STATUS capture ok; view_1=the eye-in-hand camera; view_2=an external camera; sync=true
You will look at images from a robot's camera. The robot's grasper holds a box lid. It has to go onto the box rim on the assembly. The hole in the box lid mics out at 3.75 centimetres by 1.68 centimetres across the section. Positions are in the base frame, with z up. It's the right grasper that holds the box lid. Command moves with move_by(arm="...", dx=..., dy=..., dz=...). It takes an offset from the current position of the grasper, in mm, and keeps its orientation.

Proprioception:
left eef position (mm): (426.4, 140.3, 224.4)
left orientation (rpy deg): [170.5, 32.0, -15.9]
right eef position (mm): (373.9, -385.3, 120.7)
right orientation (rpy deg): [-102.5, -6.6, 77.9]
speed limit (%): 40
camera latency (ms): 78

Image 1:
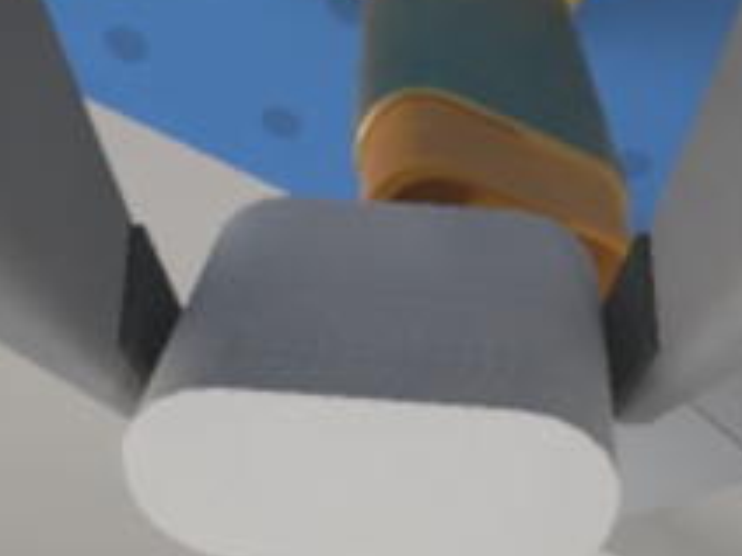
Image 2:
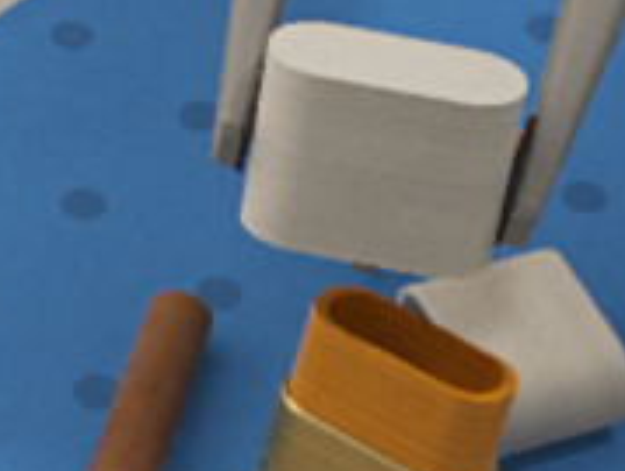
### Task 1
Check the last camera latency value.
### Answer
78 ms
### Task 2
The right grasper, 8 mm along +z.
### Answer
move_by(arm="right", dx=0.0, dy=0.0, dz=8.0)
